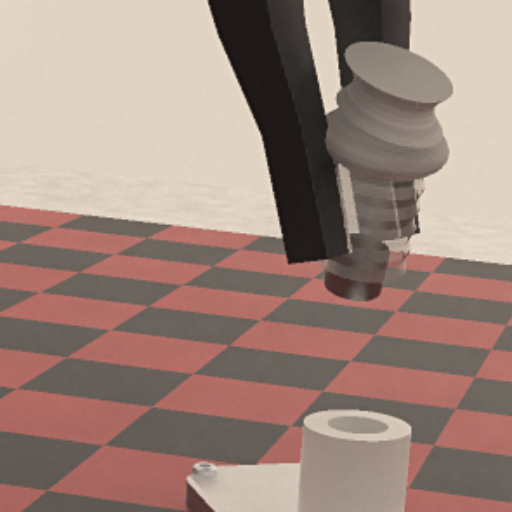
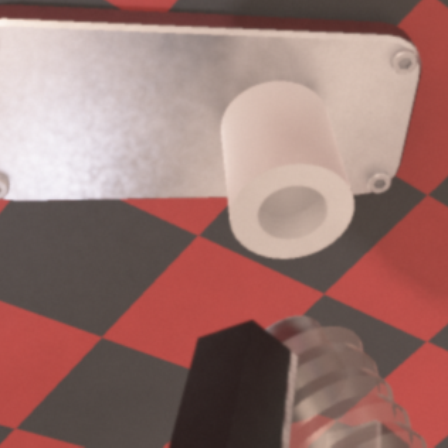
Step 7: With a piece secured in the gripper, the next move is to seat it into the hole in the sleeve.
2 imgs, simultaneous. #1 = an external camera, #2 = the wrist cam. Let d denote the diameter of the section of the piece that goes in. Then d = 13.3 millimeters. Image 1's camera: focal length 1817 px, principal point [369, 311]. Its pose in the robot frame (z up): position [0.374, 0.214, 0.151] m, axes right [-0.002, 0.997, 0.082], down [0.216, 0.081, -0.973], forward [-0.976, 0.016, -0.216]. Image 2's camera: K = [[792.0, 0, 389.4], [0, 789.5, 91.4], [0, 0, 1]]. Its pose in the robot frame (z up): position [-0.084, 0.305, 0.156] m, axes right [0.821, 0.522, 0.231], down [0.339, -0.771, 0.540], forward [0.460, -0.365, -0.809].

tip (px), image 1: [351, 287]
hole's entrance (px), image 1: [357, 425]
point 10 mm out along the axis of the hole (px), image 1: [361, 382]
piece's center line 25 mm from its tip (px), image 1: [373, 186]
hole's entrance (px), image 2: [293, 213]
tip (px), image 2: [283, 344]
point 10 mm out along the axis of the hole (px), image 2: [300, 248]
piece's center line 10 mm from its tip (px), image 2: [309, 391]
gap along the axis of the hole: 30.4 mm
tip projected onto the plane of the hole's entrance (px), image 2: [264, 221]
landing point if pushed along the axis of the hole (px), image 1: [341, 418]
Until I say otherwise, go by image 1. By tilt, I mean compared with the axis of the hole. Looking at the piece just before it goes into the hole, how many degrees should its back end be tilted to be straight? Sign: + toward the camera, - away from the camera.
-15°
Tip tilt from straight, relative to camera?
15° away from the camera.
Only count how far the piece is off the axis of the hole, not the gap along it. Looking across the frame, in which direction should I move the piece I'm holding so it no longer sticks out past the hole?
To the right.
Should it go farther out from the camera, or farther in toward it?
Farther in toward the camera, 4.3 mm.
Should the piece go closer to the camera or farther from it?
Closer
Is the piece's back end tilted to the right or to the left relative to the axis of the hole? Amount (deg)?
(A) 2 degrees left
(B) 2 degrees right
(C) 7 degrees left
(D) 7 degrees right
D
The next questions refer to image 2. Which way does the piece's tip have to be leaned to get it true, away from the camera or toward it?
Away
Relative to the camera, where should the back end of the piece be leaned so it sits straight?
Toward the camera
